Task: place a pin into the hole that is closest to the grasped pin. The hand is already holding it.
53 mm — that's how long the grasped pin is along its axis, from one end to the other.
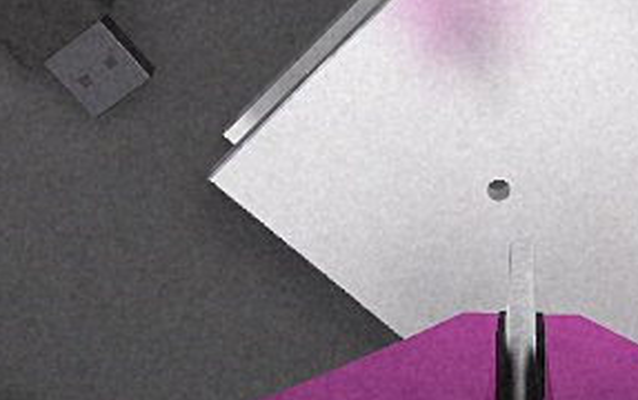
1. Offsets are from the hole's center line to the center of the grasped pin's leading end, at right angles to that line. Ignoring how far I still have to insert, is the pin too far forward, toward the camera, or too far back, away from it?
It's too far forward.

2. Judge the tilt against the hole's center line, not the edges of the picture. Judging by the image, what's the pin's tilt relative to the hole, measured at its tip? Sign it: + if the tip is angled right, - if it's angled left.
4.9°

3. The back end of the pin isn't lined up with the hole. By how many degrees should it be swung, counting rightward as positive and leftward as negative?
+4.9°

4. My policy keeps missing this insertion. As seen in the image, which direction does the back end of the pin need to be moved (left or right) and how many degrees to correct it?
Right, 4.9 degrees

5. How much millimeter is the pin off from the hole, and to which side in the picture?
2.5 mm to the right
